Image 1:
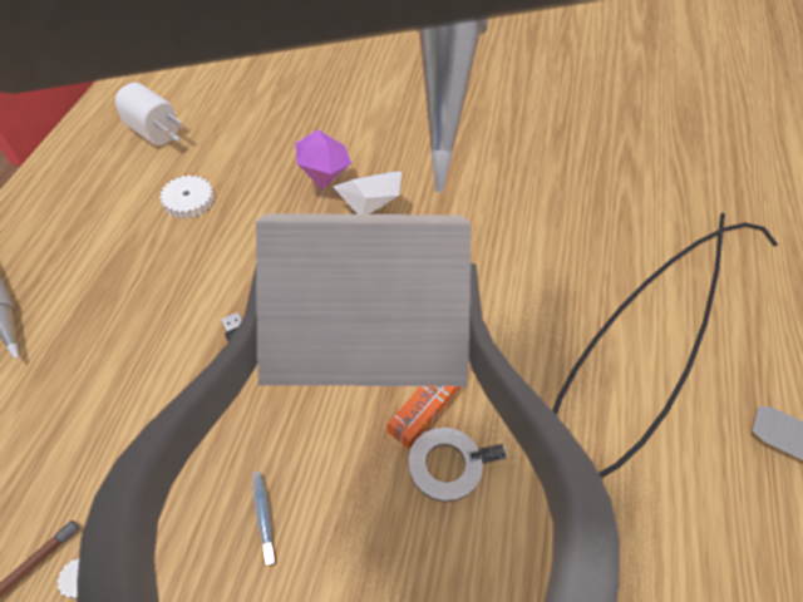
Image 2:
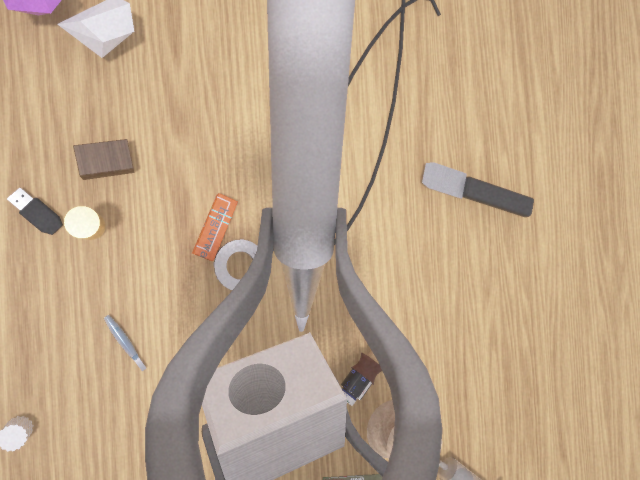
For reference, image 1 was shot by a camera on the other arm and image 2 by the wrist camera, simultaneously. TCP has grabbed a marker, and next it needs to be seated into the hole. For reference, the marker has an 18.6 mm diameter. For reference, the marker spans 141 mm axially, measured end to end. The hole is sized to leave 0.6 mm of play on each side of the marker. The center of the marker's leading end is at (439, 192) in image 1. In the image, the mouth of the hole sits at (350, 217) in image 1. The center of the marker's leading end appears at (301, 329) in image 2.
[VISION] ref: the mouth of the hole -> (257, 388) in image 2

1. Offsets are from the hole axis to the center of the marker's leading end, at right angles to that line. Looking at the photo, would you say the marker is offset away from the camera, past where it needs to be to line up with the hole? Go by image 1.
Yes

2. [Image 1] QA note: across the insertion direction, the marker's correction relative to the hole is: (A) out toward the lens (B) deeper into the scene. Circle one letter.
A

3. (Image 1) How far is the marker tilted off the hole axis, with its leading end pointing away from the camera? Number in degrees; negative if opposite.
1

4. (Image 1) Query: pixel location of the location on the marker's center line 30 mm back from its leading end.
(447, 71)

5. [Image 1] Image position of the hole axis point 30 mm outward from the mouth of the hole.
(350, 87)

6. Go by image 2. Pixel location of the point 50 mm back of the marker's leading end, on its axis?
(304, 224)

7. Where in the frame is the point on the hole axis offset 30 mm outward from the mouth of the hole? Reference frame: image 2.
(247, 334)

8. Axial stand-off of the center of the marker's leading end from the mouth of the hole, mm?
7 mm

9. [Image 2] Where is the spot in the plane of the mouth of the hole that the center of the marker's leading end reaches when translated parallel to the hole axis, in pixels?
(302, 341)

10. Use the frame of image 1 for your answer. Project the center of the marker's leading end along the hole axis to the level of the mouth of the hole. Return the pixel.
(438, 220)

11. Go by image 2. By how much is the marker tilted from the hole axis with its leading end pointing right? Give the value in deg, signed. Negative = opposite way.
-3
